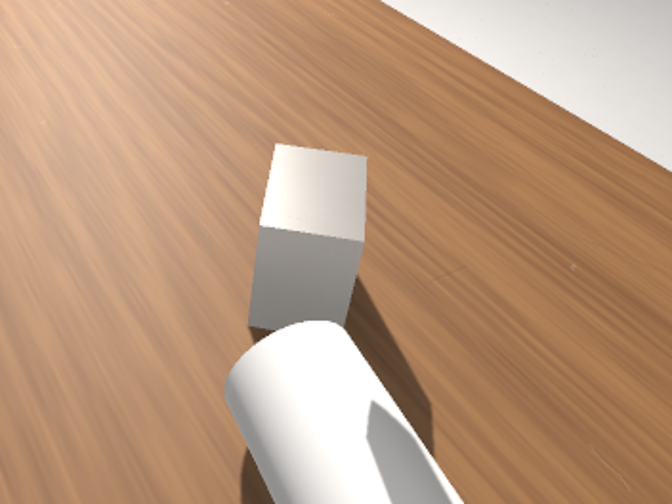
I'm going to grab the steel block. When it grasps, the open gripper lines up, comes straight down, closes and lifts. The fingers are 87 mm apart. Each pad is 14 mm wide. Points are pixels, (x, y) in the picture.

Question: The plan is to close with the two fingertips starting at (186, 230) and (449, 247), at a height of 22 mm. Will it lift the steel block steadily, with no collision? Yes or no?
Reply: Yes
